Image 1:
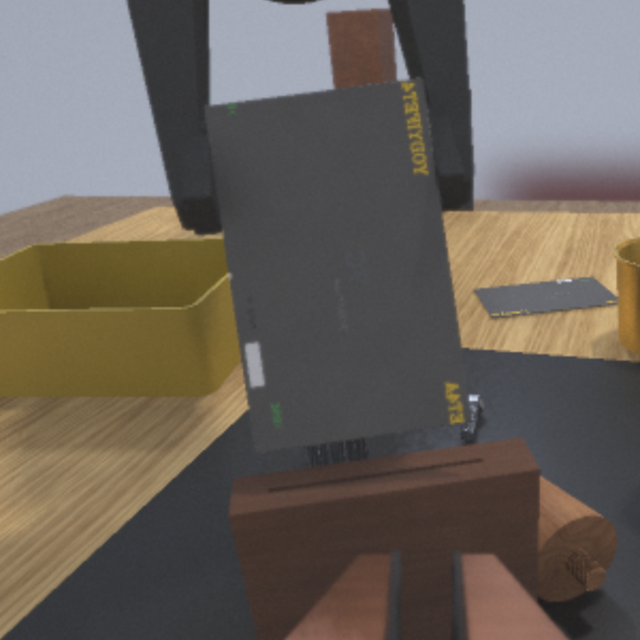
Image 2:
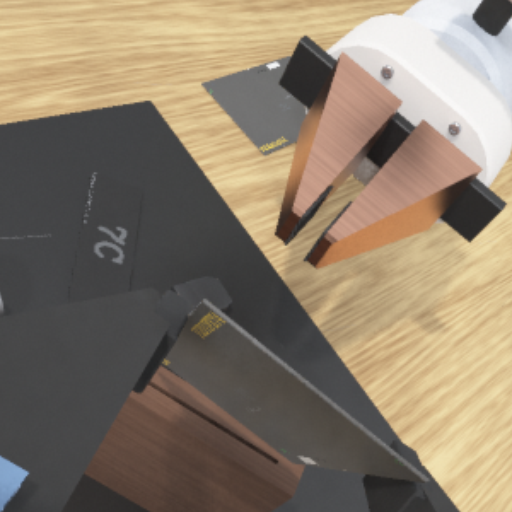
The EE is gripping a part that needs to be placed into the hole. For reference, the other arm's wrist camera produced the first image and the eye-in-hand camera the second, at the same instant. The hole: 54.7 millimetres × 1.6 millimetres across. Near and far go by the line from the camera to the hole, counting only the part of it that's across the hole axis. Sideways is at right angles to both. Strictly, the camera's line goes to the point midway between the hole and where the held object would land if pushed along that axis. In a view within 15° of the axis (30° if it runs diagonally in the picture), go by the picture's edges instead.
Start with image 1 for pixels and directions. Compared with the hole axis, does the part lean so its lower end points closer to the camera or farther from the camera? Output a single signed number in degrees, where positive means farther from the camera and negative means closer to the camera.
-27
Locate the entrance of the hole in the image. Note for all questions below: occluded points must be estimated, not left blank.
(378, 475)
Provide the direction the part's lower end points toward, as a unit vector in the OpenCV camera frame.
[0.14, 0.99, 0.01]
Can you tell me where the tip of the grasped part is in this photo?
(364, 437)
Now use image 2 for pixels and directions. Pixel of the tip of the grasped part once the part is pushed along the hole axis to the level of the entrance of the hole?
(210, 423)
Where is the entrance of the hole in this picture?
(205, 417)
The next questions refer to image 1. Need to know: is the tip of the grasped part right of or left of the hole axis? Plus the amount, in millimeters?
left, 2 mm
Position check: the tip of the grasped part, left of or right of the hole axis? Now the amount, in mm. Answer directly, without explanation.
left, 2 mm
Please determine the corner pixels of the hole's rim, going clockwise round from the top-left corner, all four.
(271, 488), (480, 458), (481, 461), (271, 492)
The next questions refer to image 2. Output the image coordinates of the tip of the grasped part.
(224, 409)
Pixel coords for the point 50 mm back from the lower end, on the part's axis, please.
(268, 402)
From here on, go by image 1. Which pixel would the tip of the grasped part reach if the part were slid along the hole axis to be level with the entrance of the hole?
(368, 474)
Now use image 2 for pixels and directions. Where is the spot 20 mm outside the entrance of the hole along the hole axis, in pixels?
(232, 389)
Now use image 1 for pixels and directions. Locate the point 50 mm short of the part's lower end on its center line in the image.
(335, 237)
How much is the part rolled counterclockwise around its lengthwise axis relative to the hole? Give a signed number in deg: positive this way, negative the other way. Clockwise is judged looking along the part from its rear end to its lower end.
-5
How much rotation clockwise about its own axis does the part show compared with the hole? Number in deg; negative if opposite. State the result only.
5
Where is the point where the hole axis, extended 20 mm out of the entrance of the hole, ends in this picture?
(370, 406)
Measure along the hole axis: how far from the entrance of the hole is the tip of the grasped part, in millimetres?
11 mm
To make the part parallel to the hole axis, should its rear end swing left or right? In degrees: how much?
right, 2 deg
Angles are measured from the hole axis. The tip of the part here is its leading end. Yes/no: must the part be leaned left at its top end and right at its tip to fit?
no
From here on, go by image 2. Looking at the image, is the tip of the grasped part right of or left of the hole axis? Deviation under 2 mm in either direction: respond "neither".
right
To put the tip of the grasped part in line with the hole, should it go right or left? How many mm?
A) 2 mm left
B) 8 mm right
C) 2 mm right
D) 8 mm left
A
